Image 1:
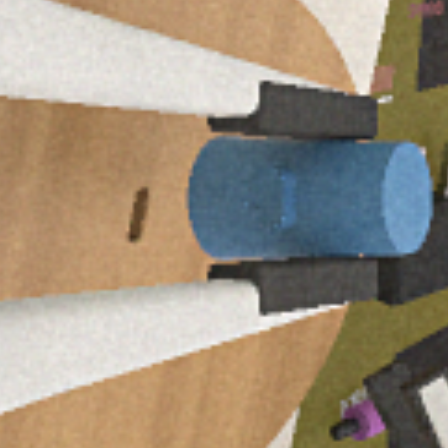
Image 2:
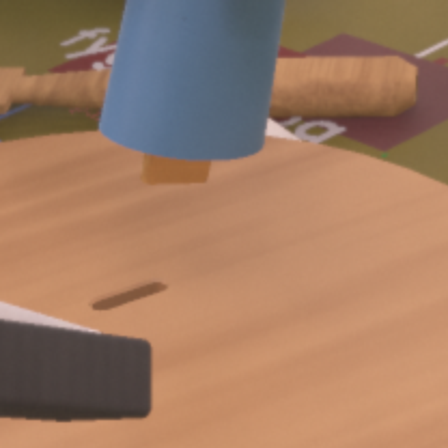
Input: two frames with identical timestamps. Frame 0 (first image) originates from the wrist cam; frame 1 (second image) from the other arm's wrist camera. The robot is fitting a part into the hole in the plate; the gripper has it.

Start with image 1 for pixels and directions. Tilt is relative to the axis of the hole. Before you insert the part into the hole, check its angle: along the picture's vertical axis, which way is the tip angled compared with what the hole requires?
Down

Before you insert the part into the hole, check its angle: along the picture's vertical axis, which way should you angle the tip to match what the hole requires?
Up

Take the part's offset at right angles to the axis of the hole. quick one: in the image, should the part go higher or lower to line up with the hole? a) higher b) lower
b

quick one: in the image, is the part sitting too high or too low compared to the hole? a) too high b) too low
a

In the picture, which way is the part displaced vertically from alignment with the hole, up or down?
Up
